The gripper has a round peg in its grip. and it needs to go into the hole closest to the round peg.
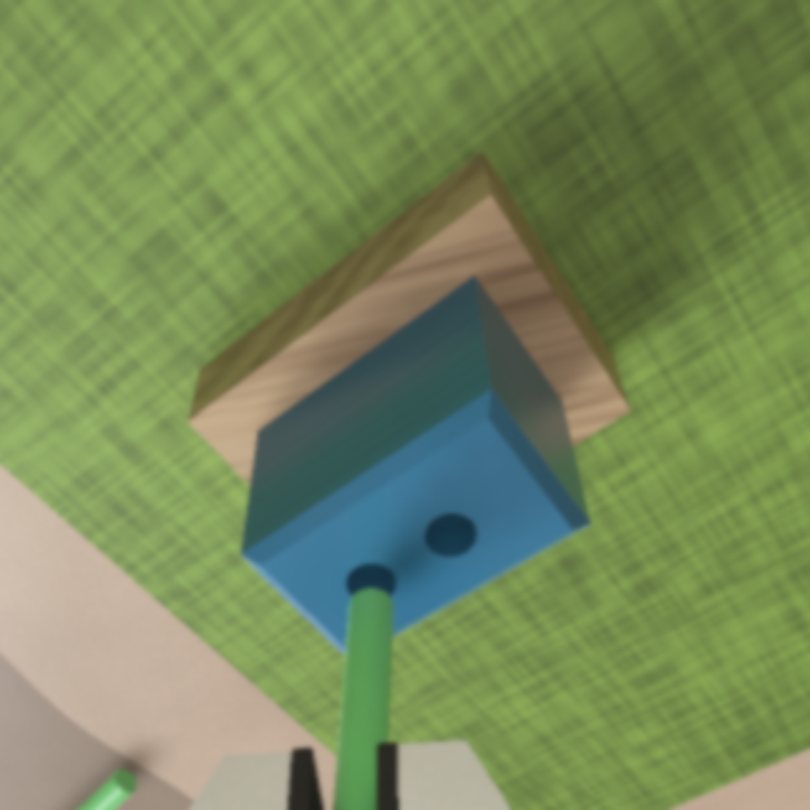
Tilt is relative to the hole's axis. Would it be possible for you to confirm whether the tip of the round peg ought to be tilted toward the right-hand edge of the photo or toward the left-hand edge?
It ought to be tilted toward the left-hand edge.
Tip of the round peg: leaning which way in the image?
Right
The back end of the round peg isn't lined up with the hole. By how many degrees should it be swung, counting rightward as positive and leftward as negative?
+2°
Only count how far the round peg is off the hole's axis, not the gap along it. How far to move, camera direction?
1.1 mm toward the camera.
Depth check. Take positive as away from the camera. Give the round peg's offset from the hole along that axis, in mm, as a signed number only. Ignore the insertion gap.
+1.1
